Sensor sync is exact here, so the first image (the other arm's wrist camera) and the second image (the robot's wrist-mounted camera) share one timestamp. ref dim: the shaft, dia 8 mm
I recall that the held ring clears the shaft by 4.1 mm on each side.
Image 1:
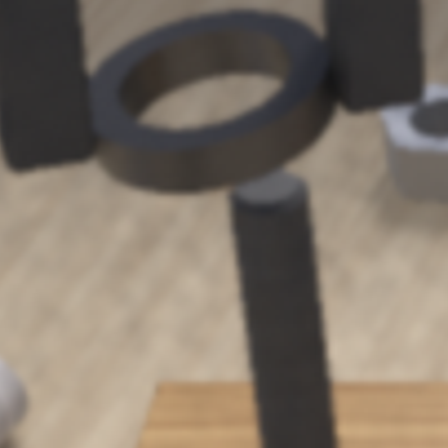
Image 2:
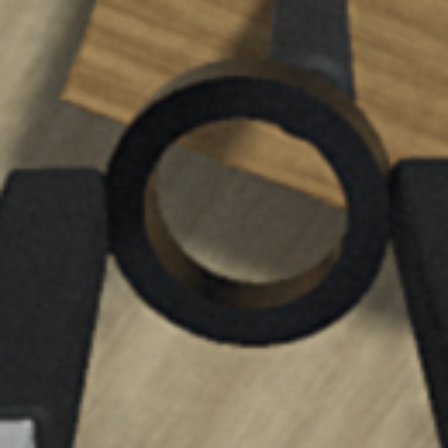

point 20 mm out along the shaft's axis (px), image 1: [245, 4]
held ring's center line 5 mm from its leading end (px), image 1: [205, 79]
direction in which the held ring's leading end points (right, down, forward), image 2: [0.11, -0.35, 0.93]
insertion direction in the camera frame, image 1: [0.03, 0.88, 0.48]
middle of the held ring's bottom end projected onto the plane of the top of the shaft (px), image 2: [257, 149]
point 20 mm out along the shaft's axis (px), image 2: [311, 181]
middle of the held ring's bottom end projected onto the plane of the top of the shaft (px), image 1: [229, 218]

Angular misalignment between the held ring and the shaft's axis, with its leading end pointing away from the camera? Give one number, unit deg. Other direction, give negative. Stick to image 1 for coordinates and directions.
2

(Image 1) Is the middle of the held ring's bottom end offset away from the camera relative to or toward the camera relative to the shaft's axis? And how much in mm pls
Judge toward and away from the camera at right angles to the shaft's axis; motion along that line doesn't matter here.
toward, 5.0 mm
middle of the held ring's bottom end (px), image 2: [254, 192]
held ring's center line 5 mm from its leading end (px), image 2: [245, 215]
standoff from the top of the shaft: 10.6 mm
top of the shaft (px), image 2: [310, 101]
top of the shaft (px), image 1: [267, 185]
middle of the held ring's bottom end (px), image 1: [216, 123]

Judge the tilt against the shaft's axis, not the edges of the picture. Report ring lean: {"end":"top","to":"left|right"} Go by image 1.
{"end":"top","to":"left"}

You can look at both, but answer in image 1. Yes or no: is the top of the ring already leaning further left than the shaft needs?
yes
